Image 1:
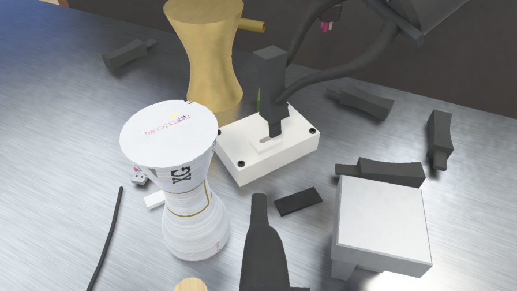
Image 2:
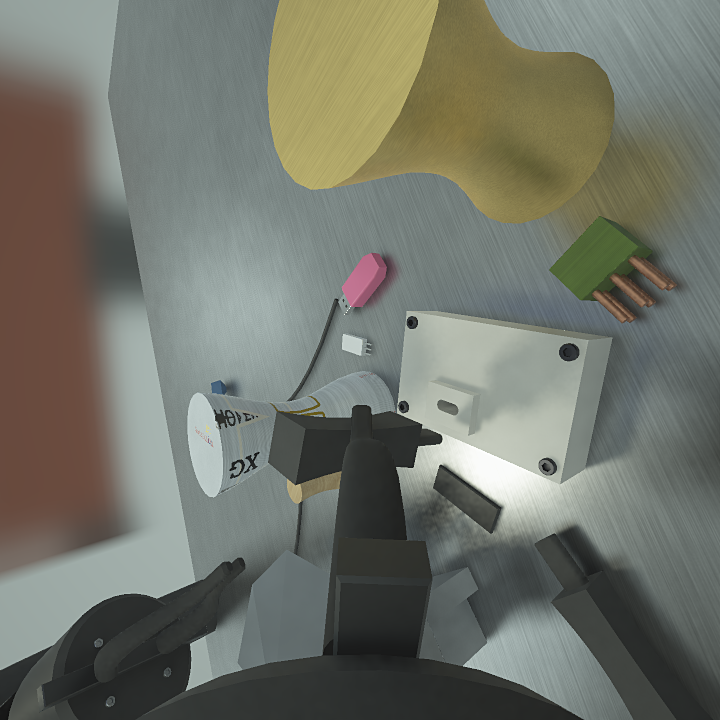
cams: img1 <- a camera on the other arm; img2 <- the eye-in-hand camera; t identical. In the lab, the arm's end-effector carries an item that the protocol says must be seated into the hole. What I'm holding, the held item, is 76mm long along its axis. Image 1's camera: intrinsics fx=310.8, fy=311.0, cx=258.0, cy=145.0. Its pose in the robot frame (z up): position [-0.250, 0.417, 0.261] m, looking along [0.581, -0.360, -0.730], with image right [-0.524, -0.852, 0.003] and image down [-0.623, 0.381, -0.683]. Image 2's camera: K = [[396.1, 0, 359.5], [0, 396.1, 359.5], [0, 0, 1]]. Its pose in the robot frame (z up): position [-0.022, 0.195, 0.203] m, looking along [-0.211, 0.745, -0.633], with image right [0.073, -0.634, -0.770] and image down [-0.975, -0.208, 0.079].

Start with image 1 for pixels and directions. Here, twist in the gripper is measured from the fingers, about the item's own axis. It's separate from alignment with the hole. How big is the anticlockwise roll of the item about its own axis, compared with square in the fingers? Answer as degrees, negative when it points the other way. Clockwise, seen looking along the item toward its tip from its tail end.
9
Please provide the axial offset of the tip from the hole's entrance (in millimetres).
13.2
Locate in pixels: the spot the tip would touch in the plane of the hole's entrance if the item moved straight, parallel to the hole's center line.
(274, 145)
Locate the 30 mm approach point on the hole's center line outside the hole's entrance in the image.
(266, 115)
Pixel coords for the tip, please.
(275, 134)
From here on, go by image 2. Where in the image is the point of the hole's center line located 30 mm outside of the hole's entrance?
(403, 418)
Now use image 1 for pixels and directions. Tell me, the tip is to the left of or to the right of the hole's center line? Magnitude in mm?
9.0 mm right
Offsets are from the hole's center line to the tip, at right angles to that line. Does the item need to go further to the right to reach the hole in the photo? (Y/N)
N
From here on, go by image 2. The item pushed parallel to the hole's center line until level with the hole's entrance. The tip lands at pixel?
(450, 430)
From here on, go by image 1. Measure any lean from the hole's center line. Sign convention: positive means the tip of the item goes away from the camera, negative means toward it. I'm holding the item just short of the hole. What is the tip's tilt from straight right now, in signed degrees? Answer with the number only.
-7
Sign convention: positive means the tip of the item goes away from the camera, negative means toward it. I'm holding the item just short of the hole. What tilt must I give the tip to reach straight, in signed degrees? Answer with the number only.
7
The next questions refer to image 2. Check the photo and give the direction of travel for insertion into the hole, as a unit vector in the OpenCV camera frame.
[0.77, -0.08, 0.63]
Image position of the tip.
(432, 436)
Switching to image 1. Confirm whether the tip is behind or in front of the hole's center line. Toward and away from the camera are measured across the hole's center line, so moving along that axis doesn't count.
In front
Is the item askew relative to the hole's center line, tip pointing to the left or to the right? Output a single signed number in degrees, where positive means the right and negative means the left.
6
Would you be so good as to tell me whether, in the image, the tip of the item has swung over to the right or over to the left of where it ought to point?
It has swung 6° over to the right.
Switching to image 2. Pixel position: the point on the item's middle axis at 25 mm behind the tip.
(394, 438)
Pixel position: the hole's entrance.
(447, 407)
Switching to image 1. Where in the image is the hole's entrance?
(265, 139)
